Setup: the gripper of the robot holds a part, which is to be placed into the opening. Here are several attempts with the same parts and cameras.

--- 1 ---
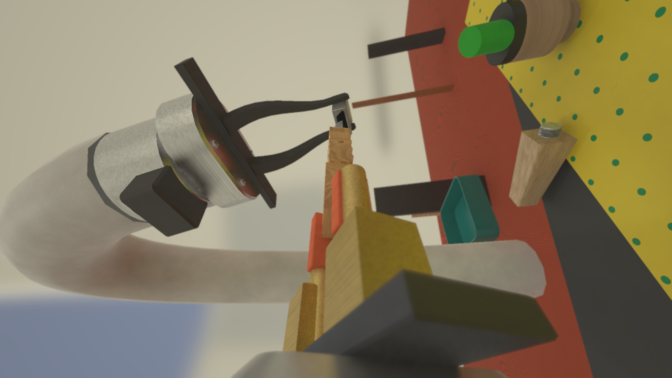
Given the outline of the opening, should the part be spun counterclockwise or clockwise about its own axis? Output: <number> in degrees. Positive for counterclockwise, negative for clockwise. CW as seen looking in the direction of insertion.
20
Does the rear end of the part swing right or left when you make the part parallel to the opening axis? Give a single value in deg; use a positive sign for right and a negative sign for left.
0
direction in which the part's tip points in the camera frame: [-0.01, -0.67, 0.74]
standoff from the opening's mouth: 1.3 mm

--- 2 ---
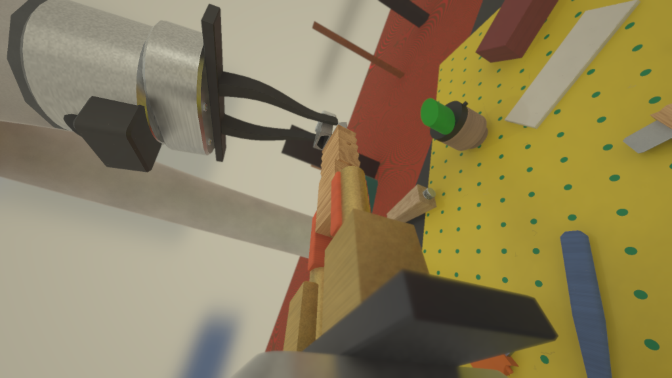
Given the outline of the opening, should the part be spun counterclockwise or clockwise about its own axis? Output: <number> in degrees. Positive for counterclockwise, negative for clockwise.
7
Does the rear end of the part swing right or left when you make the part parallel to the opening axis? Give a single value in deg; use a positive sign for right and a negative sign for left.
-3
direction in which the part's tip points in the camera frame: [0.00, -0.68, 0.73]
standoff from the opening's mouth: 10.4 mm

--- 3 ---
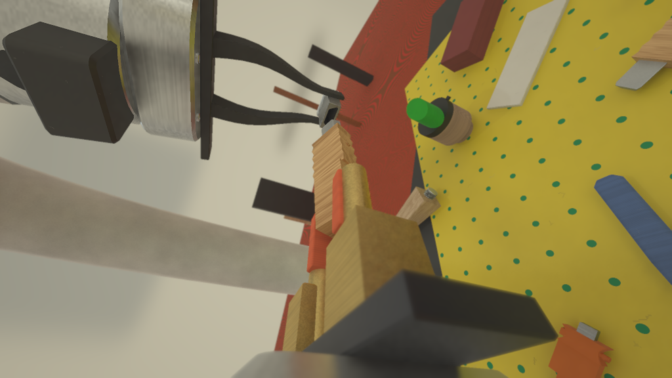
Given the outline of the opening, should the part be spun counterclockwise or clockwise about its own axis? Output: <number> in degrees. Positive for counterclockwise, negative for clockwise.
26
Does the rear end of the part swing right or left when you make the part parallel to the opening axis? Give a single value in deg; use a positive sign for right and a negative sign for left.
0
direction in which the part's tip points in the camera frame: [-0.09, -0.70, 0.71]
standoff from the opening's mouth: 11.8 mm

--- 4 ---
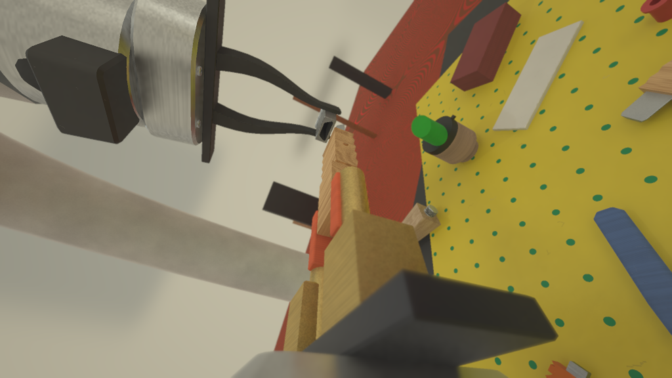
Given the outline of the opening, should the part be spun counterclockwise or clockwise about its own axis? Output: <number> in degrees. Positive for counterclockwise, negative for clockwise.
-1
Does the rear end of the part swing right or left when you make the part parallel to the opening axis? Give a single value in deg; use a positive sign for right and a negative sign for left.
-1
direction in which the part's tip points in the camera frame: [-0.02, -0.66, 0.75]
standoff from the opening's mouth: 10.4 mm

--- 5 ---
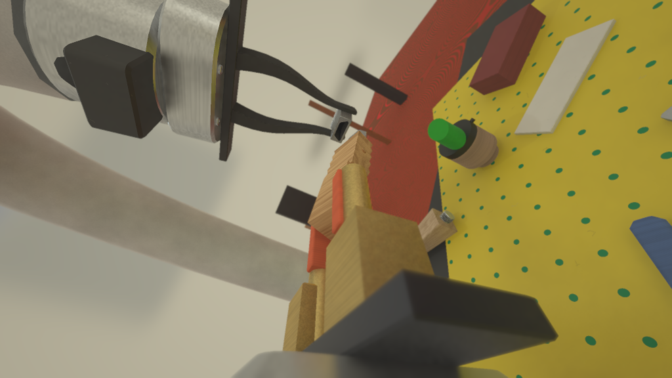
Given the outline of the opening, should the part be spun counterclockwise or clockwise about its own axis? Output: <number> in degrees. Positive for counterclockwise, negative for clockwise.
22
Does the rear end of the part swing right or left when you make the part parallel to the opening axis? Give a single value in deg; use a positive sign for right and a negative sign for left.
7
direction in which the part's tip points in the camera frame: [0.18, -0.62, 0.76]
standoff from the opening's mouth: 10.8 mm

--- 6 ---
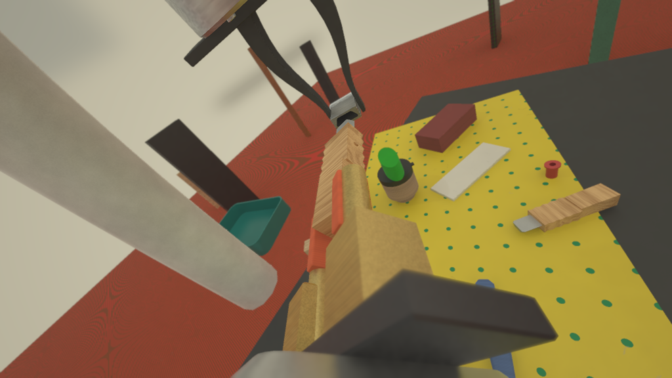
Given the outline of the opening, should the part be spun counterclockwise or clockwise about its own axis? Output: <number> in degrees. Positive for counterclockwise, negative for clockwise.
-18
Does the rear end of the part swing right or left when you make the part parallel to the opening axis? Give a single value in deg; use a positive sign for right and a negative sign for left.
2
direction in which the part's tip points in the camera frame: [0.05, -0.70, 0.71]
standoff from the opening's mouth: 7.6 mm
